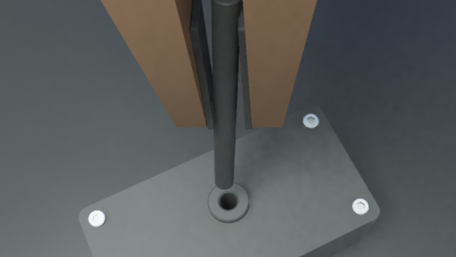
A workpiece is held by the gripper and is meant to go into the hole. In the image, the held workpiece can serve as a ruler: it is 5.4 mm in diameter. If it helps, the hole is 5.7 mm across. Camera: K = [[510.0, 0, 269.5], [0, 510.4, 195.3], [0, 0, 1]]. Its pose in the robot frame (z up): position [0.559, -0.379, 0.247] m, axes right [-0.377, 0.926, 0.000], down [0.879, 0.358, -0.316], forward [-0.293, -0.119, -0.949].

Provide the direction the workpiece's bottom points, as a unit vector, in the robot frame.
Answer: [0.21, -0.01, -0.98]
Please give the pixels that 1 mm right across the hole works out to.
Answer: 3.2
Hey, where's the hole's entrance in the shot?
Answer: (228, 200)
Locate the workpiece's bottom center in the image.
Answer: (224, 182)
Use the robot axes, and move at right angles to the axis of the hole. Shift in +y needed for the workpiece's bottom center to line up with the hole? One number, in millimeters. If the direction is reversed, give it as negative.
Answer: 0
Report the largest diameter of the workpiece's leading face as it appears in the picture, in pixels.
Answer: 19 px
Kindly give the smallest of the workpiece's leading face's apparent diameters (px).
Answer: 16 px
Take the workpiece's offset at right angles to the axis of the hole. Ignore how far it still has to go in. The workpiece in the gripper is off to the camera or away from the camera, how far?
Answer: Away from the camera, 1 mm.
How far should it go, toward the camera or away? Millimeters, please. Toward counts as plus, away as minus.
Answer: +1 mm
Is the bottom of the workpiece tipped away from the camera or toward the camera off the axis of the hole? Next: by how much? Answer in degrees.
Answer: Toward, 9°
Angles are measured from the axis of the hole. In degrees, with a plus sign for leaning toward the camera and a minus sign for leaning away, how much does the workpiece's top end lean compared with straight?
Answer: -9°
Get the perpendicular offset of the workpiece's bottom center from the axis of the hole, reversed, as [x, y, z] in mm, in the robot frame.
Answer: [0.6, 0.3, 0.0]
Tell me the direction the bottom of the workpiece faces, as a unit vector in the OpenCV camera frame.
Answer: [-0.08, 0.49, 0.87]
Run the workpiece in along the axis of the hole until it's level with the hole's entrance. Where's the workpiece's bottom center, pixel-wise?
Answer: (228, 198)
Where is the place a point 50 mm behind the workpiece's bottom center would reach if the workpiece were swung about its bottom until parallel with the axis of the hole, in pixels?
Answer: (202, 93)
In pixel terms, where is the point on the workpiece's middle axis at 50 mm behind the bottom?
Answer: (225, 54)
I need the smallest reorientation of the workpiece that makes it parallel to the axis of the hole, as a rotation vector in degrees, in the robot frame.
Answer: [0, 12, 0]
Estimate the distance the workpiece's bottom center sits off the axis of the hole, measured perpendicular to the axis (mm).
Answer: 1 mm
